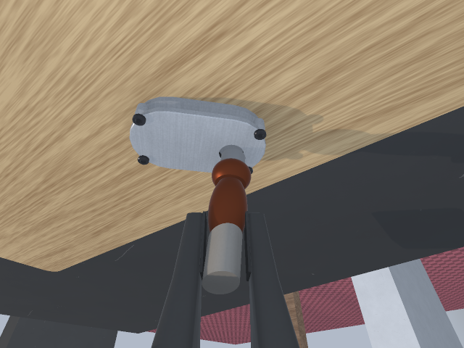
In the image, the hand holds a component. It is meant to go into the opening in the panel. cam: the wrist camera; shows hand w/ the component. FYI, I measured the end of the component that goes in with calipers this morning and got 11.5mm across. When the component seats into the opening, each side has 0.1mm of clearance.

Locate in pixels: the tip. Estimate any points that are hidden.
(233, 156)
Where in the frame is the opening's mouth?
(231, 153)
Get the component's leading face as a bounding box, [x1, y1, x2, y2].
[222, 148, 244, 163]
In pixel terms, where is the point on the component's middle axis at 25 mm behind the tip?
(228, 199)
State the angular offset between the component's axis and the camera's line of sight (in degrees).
47
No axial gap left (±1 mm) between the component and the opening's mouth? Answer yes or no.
yes
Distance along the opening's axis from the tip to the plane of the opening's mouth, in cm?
0.1 cm
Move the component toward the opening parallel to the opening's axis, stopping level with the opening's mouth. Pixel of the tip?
(233, 155)
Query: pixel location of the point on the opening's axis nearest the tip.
(231, 154)
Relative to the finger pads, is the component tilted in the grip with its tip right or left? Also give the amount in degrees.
5° right
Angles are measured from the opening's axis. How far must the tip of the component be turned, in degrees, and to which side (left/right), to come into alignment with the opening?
5 degrees, left
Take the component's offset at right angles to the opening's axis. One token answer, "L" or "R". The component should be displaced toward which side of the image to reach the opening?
L
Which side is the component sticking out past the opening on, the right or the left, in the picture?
right
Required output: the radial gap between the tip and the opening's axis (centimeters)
0.2
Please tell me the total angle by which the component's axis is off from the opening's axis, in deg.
5
